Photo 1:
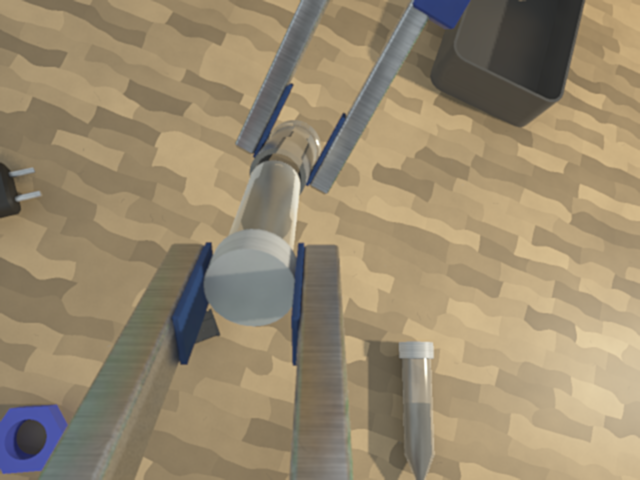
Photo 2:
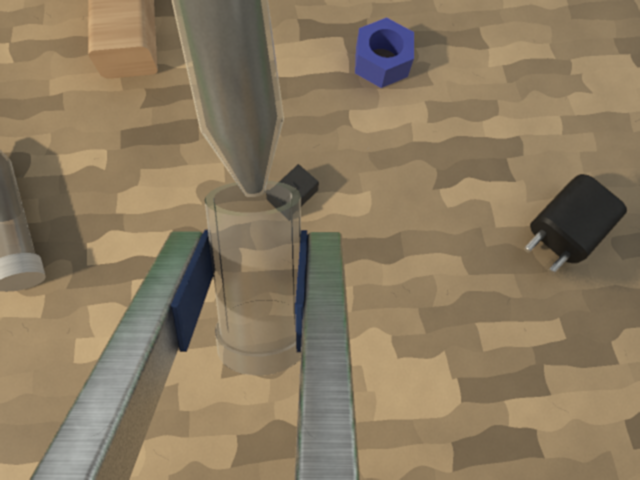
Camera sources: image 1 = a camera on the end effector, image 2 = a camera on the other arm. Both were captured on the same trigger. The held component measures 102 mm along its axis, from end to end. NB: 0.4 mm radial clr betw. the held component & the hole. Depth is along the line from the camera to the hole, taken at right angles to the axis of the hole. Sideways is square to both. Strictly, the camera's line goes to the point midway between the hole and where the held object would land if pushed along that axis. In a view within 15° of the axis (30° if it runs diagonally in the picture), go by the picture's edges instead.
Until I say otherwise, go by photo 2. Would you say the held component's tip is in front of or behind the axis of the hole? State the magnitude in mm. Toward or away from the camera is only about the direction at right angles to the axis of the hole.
4.7 mm in front
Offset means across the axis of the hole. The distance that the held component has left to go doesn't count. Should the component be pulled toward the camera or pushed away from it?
pushed
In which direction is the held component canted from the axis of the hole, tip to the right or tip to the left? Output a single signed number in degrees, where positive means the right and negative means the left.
6
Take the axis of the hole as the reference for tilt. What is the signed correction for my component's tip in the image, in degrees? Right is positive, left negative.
-6°
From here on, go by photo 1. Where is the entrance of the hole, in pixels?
[277, 176]
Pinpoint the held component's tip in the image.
[278, 169]
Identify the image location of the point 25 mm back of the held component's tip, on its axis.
[273, 189]
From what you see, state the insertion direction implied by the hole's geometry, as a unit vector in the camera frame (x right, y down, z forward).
[0.11, -0.44, 0.89]
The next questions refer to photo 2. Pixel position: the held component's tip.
[254, 193]
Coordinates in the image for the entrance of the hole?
[253, 196]
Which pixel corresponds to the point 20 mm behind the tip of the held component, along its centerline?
[242, 123]
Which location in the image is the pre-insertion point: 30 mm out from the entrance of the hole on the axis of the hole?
[246, 91]
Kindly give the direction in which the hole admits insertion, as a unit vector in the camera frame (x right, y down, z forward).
[0.00, 0.89, 0.46]
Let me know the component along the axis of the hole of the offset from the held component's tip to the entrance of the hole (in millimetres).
2.9
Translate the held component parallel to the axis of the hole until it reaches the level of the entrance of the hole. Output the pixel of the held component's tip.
[255, 202]
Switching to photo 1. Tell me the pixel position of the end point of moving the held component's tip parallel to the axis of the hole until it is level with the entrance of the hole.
[279, 167]
